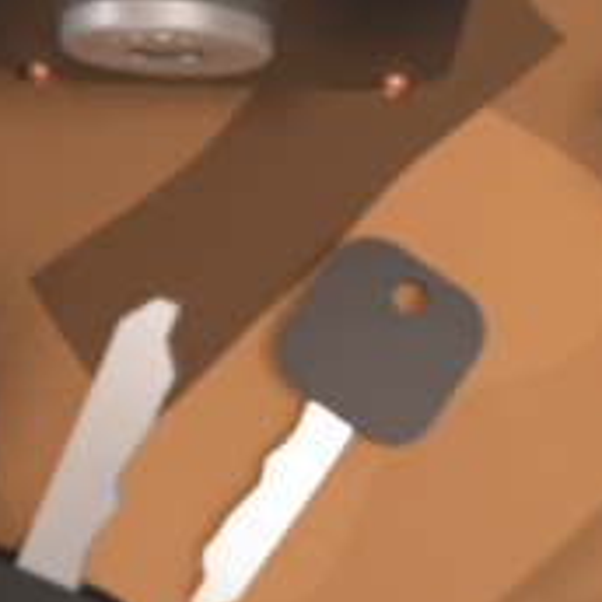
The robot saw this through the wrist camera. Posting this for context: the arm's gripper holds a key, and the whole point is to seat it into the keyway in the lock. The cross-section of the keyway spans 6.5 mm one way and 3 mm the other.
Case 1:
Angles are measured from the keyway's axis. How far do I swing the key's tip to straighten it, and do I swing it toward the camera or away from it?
15°, away from the camera
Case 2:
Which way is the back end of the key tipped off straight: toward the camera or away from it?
The back end is tipped away from the camera.
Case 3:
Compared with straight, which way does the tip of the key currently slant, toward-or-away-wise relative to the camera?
Toward the camera
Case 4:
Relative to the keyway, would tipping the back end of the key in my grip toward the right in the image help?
Yes
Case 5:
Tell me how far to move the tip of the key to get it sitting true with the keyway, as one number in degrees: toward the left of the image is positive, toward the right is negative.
20°
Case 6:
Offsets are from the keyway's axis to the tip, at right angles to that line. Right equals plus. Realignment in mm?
-1.1 mm
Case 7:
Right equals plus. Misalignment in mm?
1.1 mm
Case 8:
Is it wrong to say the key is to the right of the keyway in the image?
No
